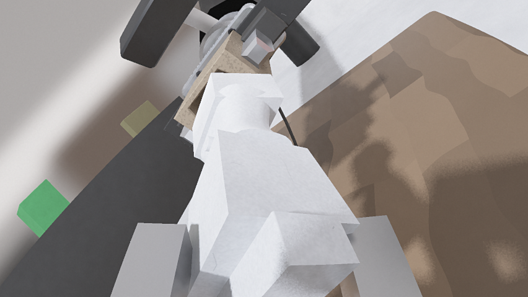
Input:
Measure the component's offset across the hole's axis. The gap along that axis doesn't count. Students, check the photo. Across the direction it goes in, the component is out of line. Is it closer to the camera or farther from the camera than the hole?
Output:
Closer
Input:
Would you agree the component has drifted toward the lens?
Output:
Yes
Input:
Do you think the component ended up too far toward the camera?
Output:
Yes
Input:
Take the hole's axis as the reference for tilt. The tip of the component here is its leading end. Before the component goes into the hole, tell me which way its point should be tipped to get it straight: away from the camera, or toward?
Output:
Away
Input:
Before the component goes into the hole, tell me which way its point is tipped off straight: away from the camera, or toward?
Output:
Toward
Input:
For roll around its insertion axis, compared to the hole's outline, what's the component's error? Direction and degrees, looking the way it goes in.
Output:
Counterclockwise 17°
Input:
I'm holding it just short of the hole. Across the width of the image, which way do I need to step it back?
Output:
To the left.
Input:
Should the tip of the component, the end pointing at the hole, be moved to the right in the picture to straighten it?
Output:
Yes
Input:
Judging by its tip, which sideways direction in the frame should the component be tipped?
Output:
Right
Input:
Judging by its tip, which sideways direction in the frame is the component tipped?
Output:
Left
